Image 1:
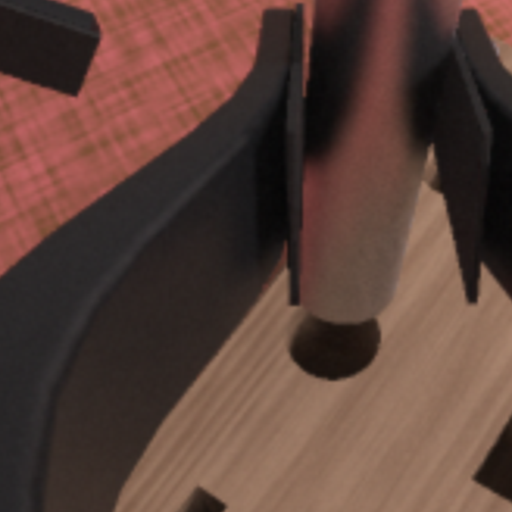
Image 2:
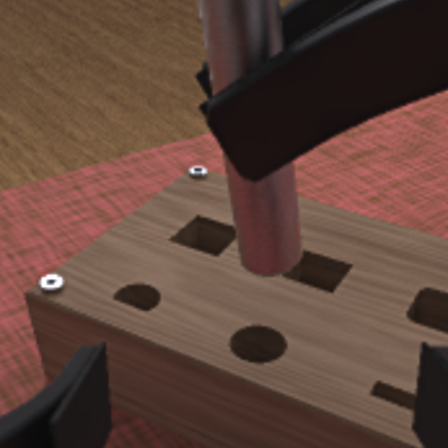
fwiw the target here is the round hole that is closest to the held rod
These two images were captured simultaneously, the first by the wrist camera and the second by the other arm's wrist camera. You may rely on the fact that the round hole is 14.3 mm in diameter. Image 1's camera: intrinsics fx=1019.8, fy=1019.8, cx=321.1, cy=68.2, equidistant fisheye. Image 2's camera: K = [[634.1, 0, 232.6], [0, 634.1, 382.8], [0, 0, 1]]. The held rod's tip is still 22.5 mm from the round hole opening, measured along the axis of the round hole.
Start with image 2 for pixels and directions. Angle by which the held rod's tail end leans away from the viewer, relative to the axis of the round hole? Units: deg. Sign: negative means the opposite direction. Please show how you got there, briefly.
If it were straight, the held rod would be seen about 56° from end-on
It's seen about 59° from end-on
Its tail end leans 59 - 56 = 3° away from the viewer, so its leading end points toward the viewer
Answer: 3
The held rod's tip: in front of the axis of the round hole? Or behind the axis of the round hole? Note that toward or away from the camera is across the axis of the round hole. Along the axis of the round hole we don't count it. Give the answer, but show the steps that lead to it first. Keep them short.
Image 2: leading end at (272, 264), round hole at (258, 343)
Image 1: leading end at (341, 286), round hole at (332, 335)
Let g be the gap along the axis, d the offset away from image 2's camera, and s the offset to the right in image 2
s ≈ 2.0 mm
In image 2 it looks 17.8 mm out along the axis: 0.75 g + 0.66 d - 0.01 s = 17.8
In image 1 it looks 1.0 mm across the axis (right is positive): 0.99 d - 0.14 s = 1.0
Solving: g = 22.6 mm, d = 1.3 mm
Answer: Behind
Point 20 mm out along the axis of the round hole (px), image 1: (334, 279)
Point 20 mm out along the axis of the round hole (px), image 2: (262, 276)
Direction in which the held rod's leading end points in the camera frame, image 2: [0.15, 0.74, 0.65]
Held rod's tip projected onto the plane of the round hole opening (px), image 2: (266, 340)
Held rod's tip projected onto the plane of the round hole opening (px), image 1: (339, 349)
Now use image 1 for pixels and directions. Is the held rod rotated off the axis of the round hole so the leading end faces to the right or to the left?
Left
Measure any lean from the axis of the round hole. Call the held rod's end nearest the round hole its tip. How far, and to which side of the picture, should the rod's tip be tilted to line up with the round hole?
4° to the right
